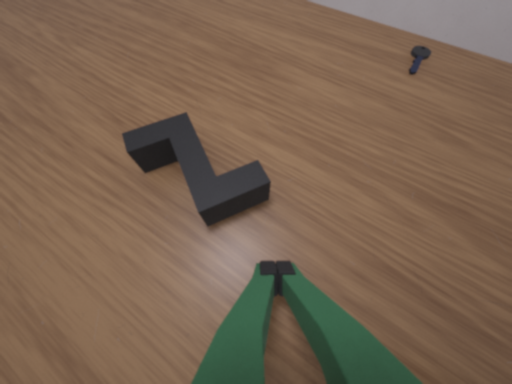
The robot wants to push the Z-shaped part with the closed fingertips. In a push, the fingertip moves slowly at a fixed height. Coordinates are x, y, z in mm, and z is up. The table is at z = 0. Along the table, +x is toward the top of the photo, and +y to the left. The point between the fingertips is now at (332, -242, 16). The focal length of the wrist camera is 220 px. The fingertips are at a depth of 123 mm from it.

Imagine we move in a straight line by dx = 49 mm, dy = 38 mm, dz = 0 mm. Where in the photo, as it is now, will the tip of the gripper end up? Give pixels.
(214, 192)

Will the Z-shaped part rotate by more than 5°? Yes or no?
No

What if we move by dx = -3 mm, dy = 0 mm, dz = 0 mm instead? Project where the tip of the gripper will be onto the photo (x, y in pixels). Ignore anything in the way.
(275, 277)

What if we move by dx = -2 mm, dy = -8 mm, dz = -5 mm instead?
(288, 275)

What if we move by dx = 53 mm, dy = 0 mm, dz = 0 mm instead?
(272, 186)

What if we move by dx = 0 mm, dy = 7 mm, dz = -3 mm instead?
(263, 271)
